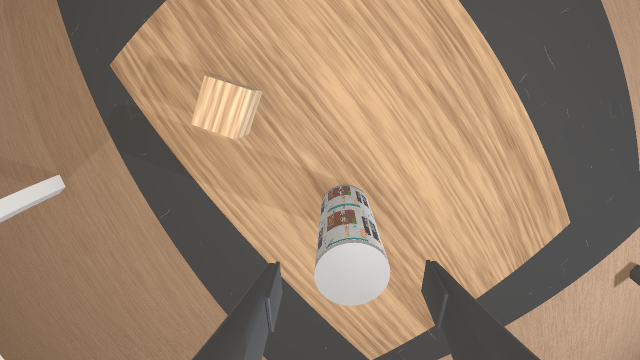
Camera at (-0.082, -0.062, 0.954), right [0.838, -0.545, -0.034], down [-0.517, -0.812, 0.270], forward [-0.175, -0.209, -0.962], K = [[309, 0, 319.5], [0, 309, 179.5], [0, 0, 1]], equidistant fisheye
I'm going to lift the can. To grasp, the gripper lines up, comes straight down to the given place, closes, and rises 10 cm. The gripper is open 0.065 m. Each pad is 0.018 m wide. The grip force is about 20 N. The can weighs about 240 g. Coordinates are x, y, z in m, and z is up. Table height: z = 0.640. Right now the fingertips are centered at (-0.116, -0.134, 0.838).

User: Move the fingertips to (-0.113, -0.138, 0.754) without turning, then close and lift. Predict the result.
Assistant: The fingers miss it, and close on air.
